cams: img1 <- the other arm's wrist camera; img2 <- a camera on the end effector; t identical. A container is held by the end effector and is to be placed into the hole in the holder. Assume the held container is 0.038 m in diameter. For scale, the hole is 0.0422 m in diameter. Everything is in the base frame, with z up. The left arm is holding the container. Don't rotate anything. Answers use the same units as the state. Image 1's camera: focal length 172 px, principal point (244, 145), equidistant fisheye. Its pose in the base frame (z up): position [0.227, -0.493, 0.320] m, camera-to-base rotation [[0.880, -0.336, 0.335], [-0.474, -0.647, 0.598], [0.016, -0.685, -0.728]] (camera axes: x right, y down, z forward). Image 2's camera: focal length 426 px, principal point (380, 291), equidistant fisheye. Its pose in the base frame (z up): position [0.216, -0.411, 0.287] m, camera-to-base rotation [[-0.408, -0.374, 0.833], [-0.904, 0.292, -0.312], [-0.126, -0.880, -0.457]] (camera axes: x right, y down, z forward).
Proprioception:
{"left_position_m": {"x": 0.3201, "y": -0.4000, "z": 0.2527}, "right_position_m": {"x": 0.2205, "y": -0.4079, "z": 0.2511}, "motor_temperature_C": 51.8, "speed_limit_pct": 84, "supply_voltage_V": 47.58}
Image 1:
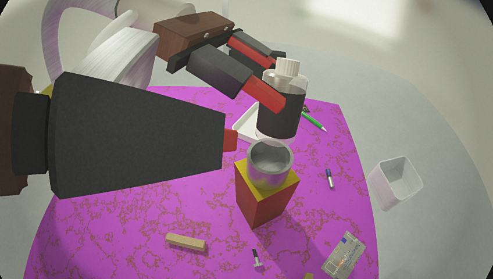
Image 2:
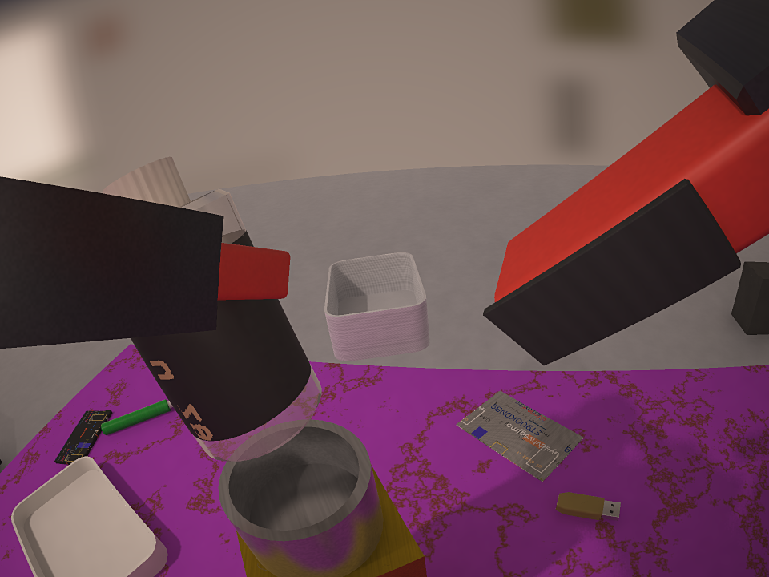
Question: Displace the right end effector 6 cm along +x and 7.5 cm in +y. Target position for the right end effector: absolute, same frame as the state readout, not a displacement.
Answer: {"x": 0.2805, "y": -0.3329, "z": 0.2511}
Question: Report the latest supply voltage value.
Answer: 47.58 V
